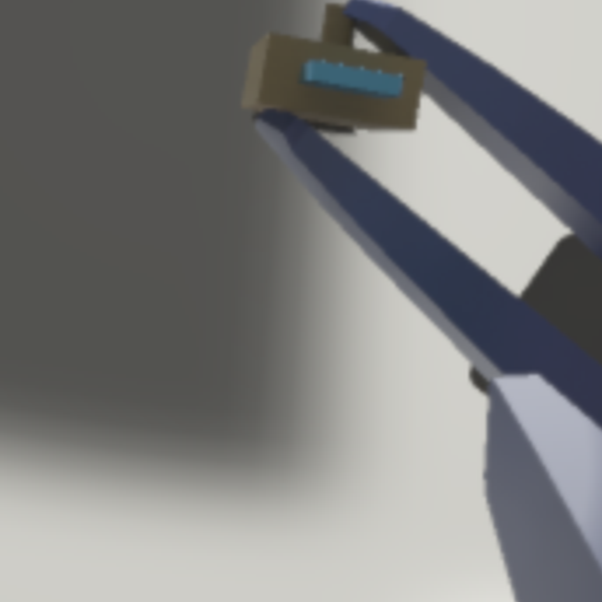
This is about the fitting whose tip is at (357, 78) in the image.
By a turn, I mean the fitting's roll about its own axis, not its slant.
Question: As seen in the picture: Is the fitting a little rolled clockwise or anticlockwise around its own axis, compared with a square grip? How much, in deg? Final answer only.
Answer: anticlockwise, 28 deg
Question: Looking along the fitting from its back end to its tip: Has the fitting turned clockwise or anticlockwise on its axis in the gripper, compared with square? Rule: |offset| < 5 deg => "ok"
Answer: clockwise
